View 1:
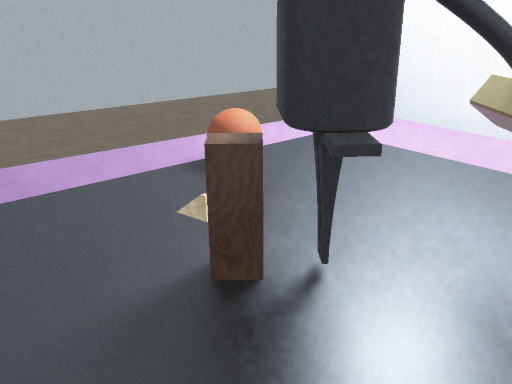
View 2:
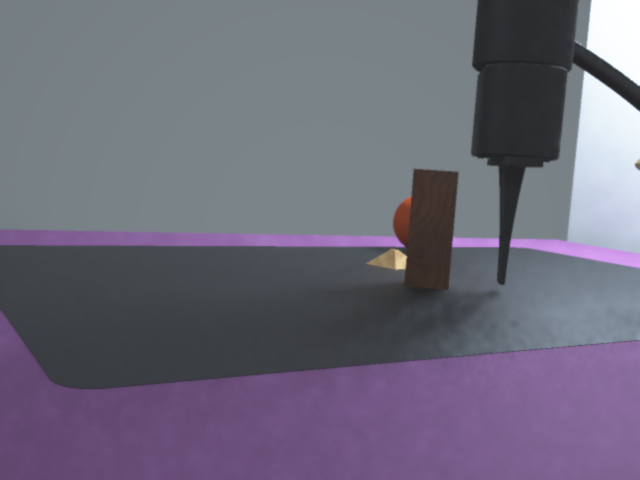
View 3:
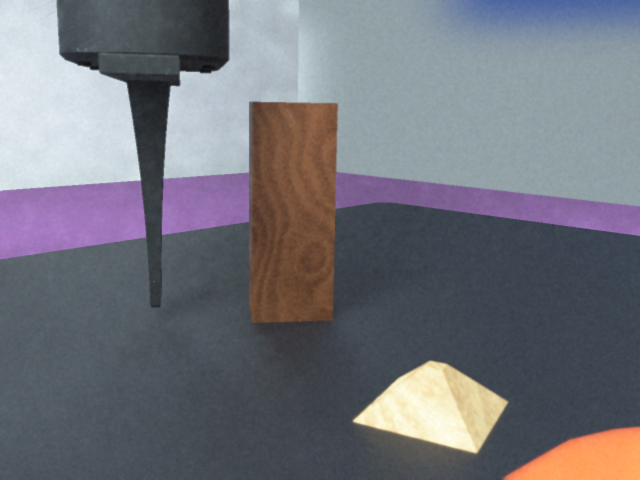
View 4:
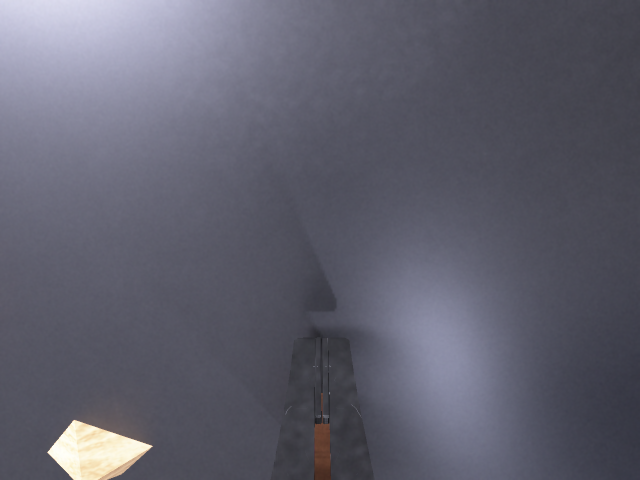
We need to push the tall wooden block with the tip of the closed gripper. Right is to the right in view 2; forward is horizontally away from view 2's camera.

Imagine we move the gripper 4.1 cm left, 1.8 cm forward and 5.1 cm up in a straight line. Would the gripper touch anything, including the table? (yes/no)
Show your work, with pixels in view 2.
Path of the gripper's tip: [500, 283] to [448, 210]
Height above the table: 0.6 cm to 5.8 cm
After 5.6 cm, a finger hits the tall wooden block at [457, 171].
Answer: yes
